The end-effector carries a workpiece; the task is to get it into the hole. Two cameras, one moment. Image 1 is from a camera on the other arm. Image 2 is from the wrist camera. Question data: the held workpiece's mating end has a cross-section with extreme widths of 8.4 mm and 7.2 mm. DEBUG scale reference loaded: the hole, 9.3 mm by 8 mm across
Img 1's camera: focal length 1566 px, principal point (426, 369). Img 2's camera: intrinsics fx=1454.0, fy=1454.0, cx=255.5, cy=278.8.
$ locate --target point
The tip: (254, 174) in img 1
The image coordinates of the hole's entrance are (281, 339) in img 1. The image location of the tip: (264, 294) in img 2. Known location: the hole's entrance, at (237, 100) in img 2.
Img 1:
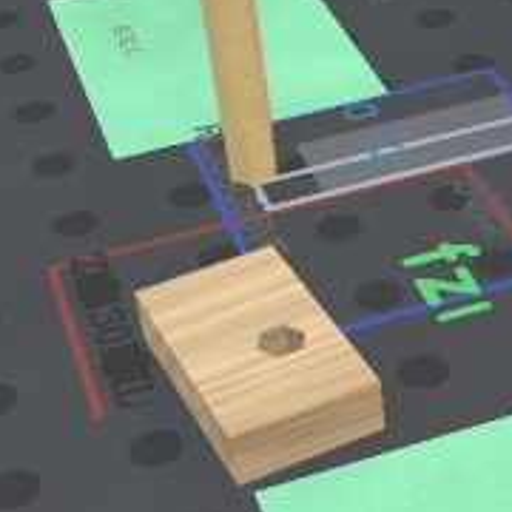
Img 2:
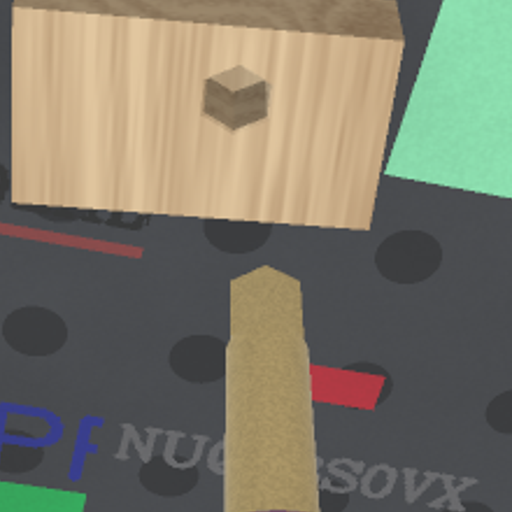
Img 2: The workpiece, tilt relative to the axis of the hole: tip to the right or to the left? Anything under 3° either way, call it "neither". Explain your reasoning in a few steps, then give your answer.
Tip at (264, 294)
30 mm back along its center line: (271, 500)
If it were straight, that would be at (271, 500)
The difference has a component of 0.0 px to the right
At about 11.22 px/mm, that's 0.0 / 11.22 = 0.0 mm
Its tail end leans asin(0.0 / 30) = 0° that way
Final answer: neither
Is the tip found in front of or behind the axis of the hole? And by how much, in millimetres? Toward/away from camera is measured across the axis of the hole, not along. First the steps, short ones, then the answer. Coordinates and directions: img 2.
Img 2: tip at (264, 294), hole at (237, 100)
Img 1: tip at (254, 174), hole at (281, 339)
Let g be the gap along the axis, d the offset away from img 2's camera, and s the offset to the right in img 2
s ≈ 2.7 mm
In img 2 it looks 20.3 mm out along the axis: 0.5 g + 0.86 d - 0.01 s = 20.3
In img 1 it looks 27.4 mm out along the axis: 0.78 g - 0.27 d - 0.56 s = 27.4
Solving: g = 37.7 mm, d = 1.7 mm
Final answer: behind, 1.7 mm
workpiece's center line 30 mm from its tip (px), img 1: (228, 7)
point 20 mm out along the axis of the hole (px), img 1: (268, 250)
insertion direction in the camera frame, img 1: [0.06, 0.76, 0.65]
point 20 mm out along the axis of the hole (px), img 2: (238, 188)
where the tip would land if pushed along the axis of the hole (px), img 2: (258, 111)
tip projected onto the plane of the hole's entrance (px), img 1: (281, 350)
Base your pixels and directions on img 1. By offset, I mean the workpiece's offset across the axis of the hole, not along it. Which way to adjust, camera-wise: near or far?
Far.
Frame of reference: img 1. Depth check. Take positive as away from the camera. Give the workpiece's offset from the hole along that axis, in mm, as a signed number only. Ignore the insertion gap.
-3.1
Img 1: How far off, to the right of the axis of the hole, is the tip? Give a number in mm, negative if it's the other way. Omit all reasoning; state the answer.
-0.4
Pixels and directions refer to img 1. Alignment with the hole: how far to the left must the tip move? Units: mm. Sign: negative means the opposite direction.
-0.4
